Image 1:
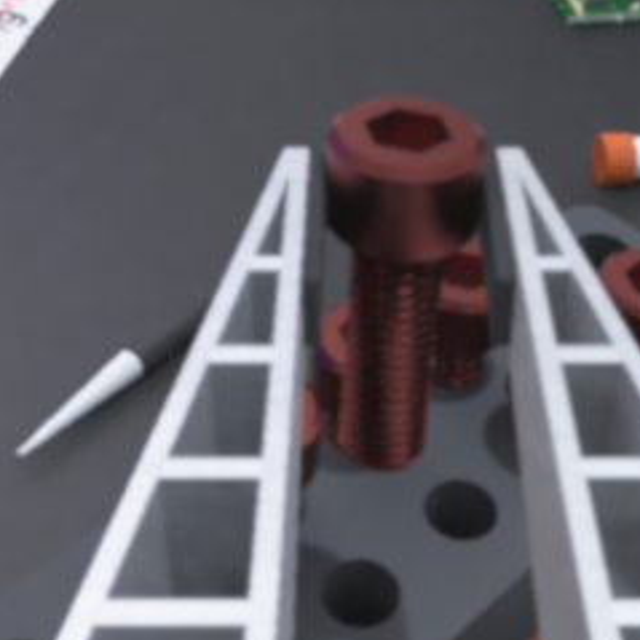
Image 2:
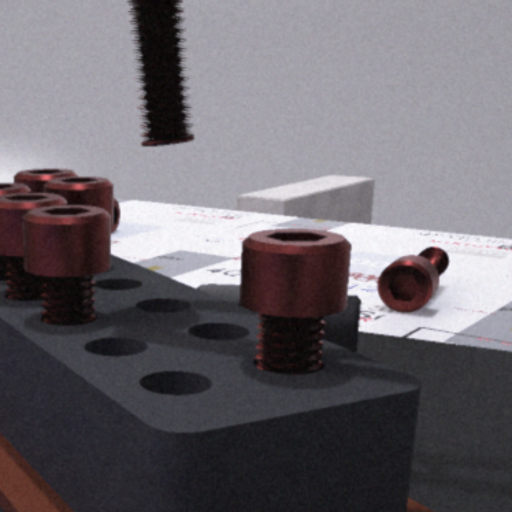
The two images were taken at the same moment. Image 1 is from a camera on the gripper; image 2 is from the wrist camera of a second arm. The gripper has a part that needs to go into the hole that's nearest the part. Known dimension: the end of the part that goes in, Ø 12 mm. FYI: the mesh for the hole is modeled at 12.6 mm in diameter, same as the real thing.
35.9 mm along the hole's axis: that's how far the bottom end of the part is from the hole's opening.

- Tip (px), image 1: x=382, y=443
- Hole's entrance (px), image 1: x=360, y=592
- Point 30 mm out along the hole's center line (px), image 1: x=374, y=469
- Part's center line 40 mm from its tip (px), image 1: x=402, y=198
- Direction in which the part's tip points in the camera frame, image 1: [-0.05, 0.82, 0.57]
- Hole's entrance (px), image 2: x=163, y=305
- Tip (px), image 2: x=167, y=143
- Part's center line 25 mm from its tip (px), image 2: x=157, y=20
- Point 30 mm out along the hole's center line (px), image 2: x=165, y=171
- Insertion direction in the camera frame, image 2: [0.02, 0.95, 0.32]
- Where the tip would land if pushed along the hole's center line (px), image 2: x=165, y=304
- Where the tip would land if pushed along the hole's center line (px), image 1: x=365, y=594
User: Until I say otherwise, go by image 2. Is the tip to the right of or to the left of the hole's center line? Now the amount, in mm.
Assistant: Right, 0.5 mm
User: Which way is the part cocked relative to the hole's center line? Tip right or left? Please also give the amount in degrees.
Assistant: Right, 6°
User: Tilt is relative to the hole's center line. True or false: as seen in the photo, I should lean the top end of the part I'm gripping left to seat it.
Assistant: False
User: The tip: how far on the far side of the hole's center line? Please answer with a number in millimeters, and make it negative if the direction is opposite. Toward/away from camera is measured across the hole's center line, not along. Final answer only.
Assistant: 0.6
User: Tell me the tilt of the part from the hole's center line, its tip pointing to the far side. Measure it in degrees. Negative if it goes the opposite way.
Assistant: -1
